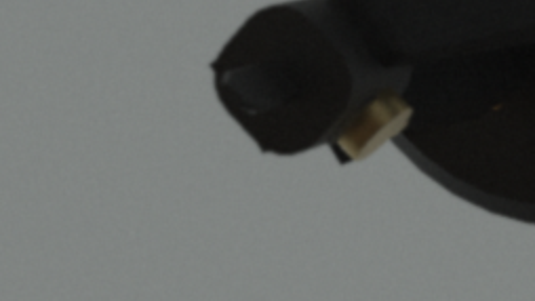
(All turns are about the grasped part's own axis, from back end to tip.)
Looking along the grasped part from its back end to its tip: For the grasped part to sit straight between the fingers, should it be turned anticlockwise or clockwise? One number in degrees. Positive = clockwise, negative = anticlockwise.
-12.6
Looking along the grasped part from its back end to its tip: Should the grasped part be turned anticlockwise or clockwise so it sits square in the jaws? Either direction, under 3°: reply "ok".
Anticlockwise
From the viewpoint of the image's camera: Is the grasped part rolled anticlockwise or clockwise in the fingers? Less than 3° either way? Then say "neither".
Anticlockwise
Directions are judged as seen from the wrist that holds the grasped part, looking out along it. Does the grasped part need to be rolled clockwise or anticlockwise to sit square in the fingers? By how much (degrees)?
12.6° anticlockwise
